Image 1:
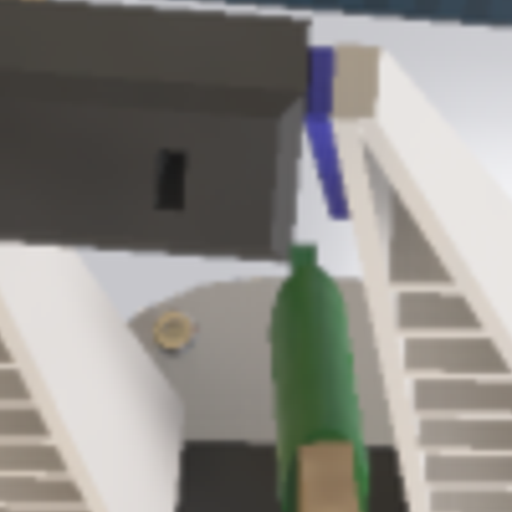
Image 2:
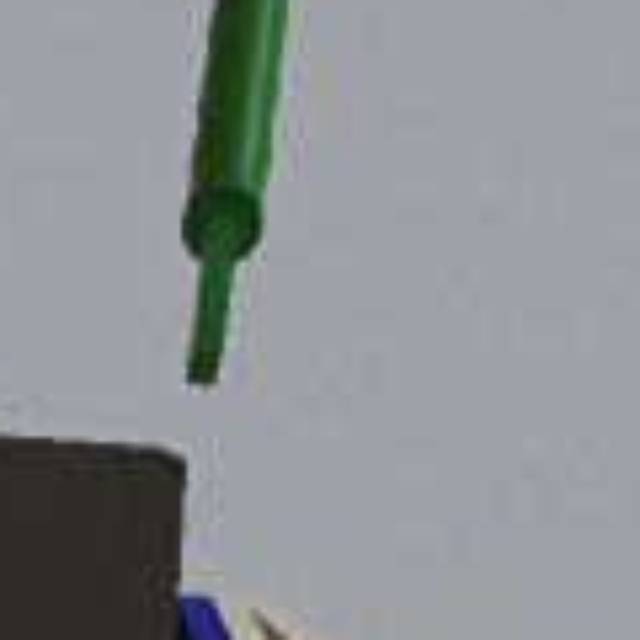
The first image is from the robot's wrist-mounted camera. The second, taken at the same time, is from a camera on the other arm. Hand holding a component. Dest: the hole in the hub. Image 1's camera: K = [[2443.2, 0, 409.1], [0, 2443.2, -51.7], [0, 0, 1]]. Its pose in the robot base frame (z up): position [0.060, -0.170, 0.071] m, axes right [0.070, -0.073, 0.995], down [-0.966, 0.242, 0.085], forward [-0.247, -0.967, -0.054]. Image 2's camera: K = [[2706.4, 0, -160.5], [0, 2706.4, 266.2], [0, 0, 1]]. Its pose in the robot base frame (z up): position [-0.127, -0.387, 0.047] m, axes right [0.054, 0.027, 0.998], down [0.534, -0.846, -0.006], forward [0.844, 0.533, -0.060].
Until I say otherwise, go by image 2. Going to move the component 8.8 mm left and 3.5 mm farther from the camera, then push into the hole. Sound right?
Not yet. Tilt the component's rear end 3.6° left, pivoting on its tip. Twist it 4.2° clockwise, as seen from its rear end. Then make that move, and push it straight in.
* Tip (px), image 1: (302, 271)
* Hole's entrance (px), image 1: (170, 180)
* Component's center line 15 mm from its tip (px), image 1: (312, 373)
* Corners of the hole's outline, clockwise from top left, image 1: (157, 148), (186, 151), (182, 211), (154, 209)
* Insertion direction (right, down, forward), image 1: [-0.02, -0.25, 0.97]
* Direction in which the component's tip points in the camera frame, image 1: [-0.08, -0.26, 0.96]
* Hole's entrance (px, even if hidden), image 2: (35, 473)
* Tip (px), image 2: (203, 368)
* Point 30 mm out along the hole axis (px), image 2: (74, 41)
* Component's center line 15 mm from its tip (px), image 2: (232, 146)
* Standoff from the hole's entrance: 5.5 mm
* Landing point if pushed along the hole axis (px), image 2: (199, 456)
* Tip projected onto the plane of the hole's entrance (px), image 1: (304, 239)
